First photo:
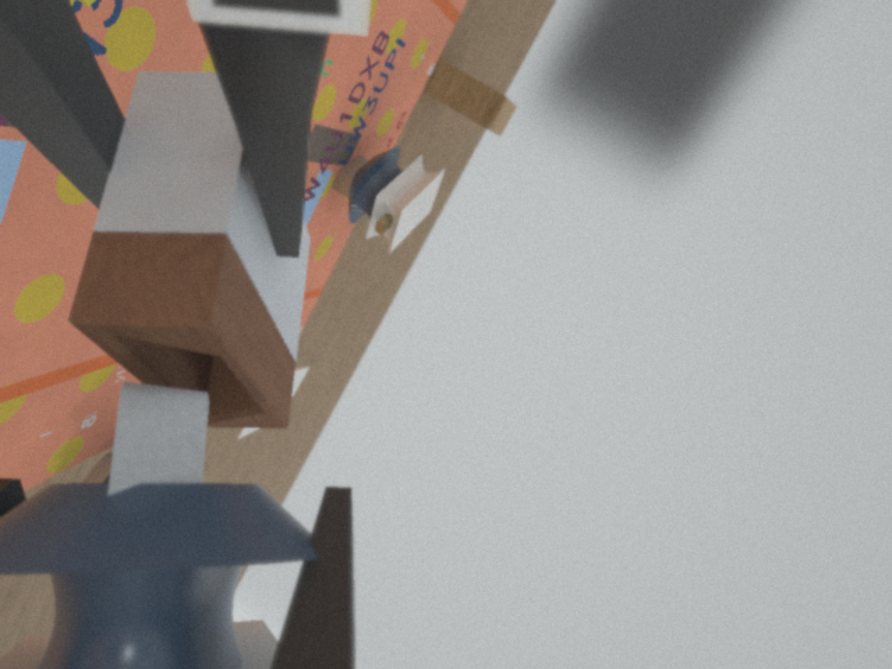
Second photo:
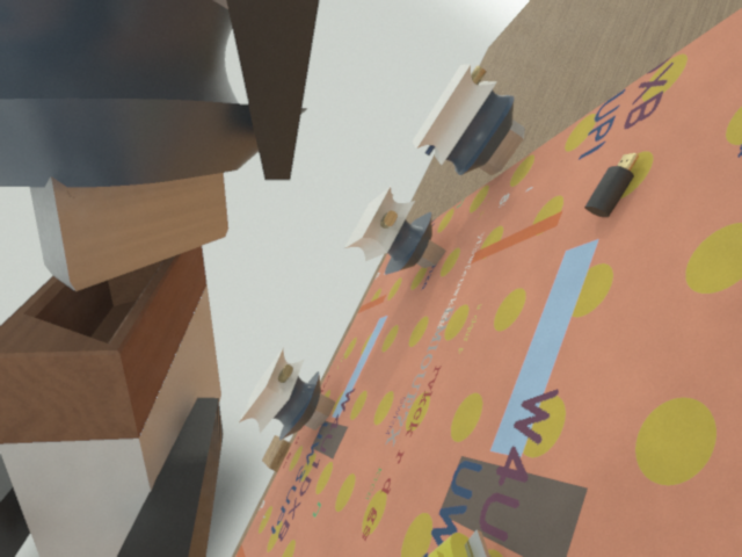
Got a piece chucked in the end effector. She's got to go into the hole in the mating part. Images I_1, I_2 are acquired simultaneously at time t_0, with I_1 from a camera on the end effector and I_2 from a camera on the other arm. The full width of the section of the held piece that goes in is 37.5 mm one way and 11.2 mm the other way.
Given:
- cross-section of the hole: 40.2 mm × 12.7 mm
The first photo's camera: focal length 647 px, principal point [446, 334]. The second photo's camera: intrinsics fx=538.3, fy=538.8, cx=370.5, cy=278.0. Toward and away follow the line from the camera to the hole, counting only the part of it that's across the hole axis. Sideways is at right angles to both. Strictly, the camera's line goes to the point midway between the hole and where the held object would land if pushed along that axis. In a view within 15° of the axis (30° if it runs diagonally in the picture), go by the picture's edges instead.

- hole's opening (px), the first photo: [200, 387]
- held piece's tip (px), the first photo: [169, 401]
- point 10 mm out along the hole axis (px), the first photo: [189, 448]
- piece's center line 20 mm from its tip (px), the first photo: [156, 532]
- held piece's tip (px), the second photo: [137, 257]
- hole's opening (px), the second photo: [111, 272]
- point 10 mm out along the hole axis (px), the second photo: [98, 213]
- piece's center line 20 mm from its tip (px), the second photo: [119, 128]
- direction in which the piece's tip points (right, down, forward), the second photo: [0.02, 0.96, 0.27]
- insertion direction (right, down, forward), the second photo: [-0.02, 0.90, 0.44]
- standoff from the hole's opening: 2.5 mm
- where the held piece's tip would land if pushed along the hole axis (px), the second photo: [139, 271]
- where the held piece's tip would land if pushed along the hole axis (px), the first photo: [172, 386]
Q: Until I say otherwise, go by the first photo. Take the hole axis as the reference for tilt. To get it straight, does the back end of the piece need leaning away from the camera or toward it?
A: Toward the camera
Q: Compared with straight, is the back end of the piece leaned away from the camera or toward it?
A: Away from the camera
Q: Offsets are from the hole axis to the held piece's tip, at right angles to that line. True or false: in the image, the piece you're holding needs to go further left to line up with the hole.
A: False
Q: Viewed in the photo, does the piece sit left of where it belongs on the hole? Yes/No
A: Yes
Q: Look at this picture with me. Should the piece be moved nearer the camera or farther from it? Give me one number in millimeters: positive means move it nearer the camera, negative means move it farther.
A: +1.8 mm
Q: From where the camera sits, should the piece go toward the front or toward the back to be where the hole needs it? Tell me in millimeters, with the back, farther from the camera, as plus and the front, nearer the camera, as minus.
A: -1.8 mm
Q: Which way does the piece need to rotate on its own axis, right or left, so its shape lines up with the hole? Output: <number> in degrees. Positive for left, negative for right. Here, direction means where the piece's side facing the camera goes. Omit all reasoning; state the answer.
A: 21
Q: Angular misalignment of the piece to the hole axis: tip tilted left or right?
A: left
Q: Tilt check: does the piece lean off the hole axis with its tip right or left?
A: left
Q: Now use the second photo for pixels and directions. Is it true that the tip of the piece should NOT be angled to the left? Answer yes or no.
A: yes
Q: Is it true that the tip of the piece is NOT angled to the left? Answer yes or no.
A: no
